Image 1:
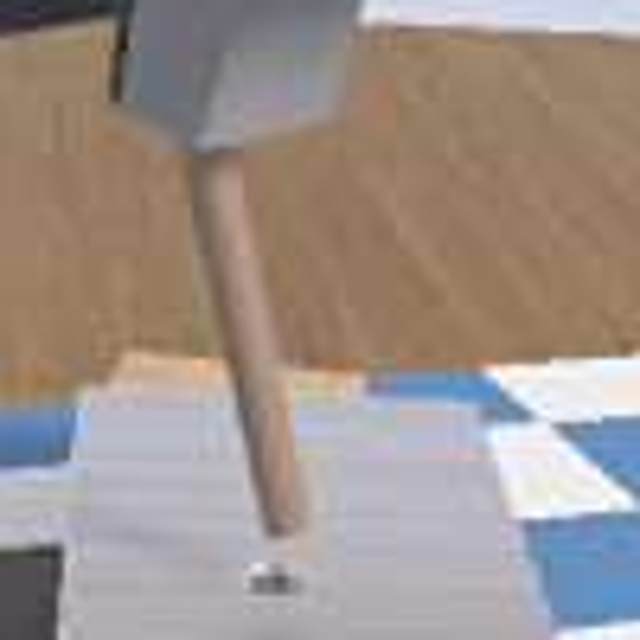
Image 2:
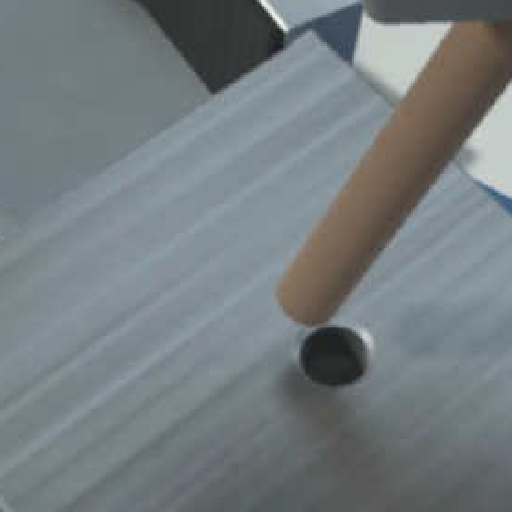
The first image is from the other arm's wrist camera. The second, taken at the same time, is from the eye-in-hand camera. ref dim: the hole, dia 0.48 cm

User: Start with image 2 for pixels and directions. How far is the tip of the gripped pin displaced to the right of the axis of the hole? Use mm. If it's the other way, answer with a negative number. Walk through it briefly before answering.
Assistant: Lower end at (306,298), hole at (334,352)
Gap along the axis ≈ 5.6 mm
Pushed straight in, it lands at (305,339)
Its miss has a component of 29.5 px to the left
Scale that way ≈ 14.78 px/mm
Offset = 29.5 / 14.78 = 2.0 mm
Answer: -2.0
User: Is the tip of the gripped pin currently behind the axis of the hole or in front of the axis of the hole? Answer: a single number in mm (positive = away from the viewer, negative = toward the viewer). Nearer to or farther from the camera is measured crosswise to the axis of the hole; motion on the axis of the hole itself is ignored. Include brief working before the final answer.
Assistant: Image 2: lower end at (306,298), hole at (334,352)
Image 1: lower end at (289,531), hole at (274,579)
Let g be the gap along the axis, d the offset away from image 2's camera, and s the offset to the right in image 2
s ≈ -2.0 mm
In image 2 it looks 3.5 mm out along the axis: 0.47 g + 0.88 d + 0.02 s = 3.5
In image 1 it looks 4.1 mm out along the axis: 0.89 g - 0.35 d + 0.29 s = 4.1
Solving: g = 5.7 mm, d = 1.0 mm
Answer: 1.0
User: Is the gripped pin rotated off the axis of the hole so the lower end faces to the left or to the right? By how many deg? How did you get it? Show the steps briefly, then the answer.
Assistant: Lower end at (306,298)
20 mm back along its center line: (431,123)
If it were straight, that would be at (311,111)
The difference has a component of 120.9 px to the right
At about 18.42 px/mm, that's 120.9 / 18.42 = 6.6 mm
Its rear end leans asin(6.6 / 20) = 19° that way, so its lower end points to the left
Answer: left, 19°
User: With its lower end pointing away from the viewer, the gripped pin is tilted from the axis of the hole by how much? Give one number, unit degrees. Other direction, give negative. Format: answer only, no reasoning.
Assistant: -2
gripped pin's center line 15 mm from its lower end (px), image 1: (250,356)
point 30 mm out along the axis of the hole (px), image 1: (297,242)
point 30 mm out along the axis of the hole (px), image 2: (351,77)
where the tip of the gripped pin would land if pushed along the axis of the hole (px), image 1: (284,591)
